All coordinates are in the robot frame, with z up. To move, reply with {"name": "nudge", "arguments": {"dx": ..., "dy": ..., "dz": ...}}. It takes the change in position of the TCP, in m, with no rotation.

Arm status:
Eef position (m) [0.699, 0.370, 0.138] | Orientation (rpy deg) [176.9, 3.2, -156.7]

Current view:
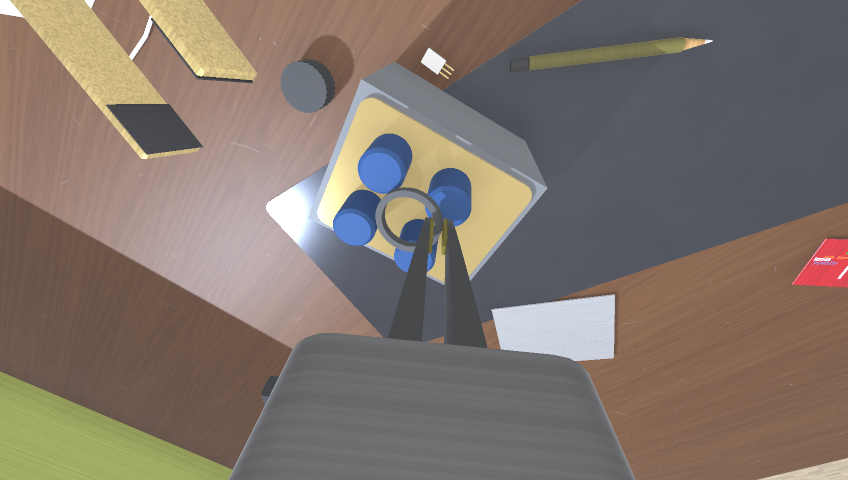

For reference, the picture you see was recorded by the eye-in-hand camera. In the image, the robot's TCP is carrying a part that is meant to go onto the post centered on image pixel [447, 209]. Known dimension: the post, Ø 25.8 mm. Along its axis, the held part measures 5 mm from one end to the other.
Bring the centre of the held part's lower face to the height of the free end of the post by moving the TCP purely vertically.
{"name": "nudge", "arguments": {"dx": 0.000, "dy": 0.000, "dz": -0.005}}

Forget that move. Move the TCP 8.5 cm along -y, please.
{"name": "nudge", "arguments": {"dx": 0.000, "dy": -0.085, "dz": 0.000}}
